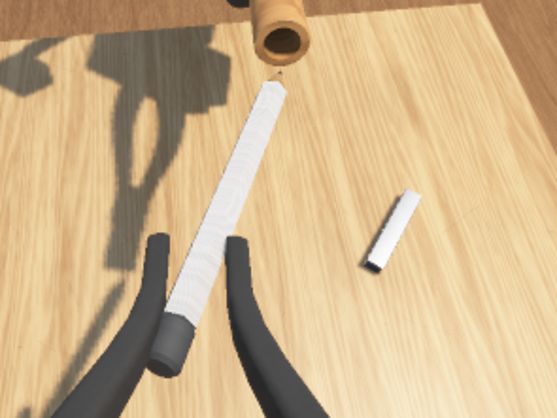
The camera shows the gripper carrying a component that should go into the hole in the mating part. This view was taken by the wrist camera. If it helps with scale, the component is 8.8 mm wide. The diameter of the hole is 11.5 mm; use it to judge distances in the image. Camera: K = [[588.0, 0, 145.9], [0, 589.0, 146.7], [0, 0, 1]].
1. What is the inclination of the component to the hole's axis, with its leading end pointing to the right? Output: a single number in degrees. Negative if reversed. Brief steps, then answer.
Leading end at [280, 72]
50 mm back along its center line: [237, 176]
If it were straight, that would be at [297, 183]
The difference has a component of 58.3 px to the left
At about 3.87 px/mm, that's 58.3 / 3.87 = 15.1 mm
Its back end leans asin(15.1 / 50) = 18° that way, so its leading end points to the right
So: 18

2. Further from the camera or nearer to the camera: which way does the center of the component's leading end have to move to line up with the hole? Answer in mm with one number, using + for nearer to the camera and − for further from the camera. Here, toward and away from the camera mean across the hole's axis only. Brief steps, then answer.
Leading end at [280, 72], hole at [282, 43]
Gap along the axis ≈ 0.3 mm
Pushed straight in, it lands at [280, 71]
Its miss has a component of 27.3 px further from the camera
Scale that way ≈ 2.62 px/mm
Offset = 27.3 / 2.62 = 10.4 mm
So: 10.4

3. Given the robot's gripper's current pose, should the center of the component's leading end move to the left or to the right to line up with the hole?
Right
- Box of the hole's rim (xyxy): [263, 27, 301, 59]
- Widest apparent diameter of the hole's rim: 38 px
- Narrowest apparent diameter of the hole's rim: 31 px
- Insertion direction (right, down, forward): [0.08, -0.67, 0.74]
